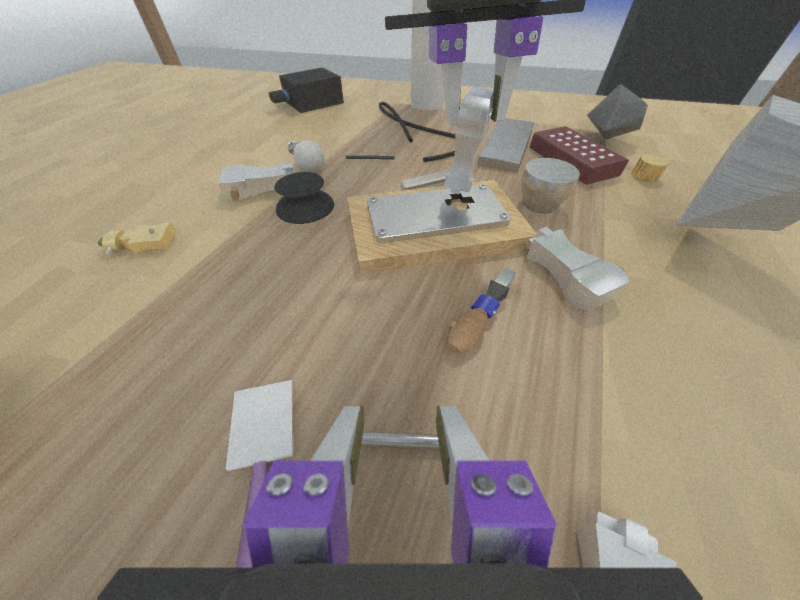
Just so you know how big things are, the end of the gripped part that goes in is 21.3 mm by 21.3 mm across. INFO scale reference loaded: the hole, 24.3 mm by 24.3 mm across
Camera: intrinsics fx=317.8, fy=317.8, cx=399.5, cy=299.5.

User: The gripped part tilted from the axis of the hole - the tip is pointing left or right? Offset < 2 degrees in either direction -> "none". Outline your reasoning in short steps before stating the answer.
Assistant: Tip at (457, 187)
50 mm back along its center line: (473, 120)
If it were straight, that would be at (466, 121)
The difference has a component of 7.2 px right
At about 1.45 px/mm, that's 7.2 / 1.45 = 5.0 mm
Its top leans asin(5.0 / 50) = 6° that way, so its tip points left
=> left
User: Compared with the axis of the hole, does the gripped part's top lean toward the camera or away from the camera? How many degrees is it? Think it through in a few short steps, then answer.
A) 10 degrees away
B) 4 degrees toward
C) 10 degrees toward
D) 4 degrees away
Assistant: If it were straight, the gripped part would be seen about 61° from end-on
It's seen about 65° from end-on
Its top leans 65 - 61 = 4° away from the camera, so its tip points toward the camera
=> D
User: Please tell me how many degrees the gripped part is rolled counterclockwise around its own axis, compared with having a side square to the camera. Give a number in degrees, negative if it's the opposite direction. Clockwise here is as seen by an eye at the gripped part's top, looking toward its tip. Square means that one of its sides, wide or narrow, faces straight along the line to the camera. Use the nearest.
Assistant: -5
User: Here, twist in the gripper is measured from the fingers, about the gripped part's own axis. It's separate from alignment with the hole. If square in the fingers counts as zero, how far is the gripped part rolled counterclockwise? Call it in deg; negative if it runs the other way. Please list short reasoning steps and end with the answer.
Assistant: Across its tip, its midline runs from (445, 184) to (469, 190)
Square in the fingers, that would run from (445, 187) to (469, 188)
So it's rolled about 23° clockwise
=> -23
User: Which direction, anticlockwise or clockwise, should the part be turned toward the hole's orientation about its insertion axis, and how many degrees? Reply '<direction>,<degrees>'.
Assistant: anticlockwise,30
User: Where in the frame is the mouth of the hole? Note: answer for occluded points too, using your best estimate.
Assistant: (459, 201)
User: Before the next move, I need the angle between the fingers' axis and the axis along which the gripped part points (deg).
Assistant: 11 degrees
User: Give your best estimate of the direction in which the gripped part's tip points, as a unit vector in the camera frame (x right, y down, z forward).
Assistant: [-0.11, 0.69, 0.71]
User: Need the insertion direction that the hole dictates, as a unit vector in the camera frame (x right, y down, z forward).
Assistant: [0.01, 0.65, 0.76]
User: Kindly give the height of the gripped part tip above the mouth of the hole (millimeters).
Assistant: 12.5 mm
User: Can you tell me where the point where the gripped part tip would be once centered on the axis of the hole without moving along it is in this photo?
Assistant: (461, 187)
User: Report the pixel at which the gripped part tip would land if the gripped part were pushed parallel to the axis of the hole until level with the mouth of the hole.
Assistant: (455, 201)
